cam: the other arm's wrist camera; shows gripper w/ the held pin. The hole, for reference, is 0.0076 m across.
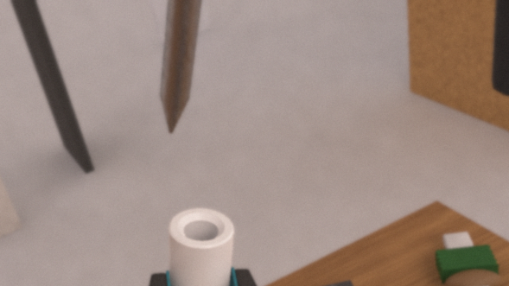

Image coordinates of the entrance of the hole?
(201, 226)

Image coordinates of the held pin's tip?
(170, 132)

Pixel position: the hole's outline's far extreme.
(201, 215)

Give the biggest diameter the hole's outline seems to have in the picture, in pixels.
35 px

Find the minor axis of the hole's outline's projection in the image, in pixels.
21 px

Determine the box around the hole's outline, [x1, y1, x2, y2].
[183, 215, 218, 237]

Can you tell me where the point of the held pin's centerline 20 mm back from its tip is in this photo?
(181, 34)

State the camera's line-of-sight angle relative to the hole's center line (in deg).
53°

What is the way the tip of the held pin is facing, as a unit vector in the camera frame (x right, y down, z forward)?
[-0.10, 0.68, 0.72]

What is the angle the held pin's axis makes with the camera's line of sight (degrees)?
52°

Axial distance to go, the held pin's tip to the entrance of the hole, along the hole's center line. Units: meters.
0.0261 m

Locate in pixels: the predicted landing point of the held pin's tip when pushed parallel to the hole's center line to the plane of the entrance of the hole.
(169, 242)

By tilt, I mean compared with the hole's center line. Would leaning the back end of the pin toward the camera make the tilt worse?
Yes

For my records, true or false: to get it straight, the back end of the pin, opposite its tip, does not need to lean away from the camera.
False

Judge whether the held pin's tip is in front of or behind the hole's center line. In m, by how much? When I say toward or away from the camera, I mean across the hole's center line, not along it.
in front, 0.0060 m

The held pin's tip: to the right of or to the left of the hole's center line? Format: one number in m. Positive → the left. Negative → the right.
0.0065

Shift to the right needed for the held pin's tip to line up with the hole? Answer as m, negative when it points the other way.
0.0065

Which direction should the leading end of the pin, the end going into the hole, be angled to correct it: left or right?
right

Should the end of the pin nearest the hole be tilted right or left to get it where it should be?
right
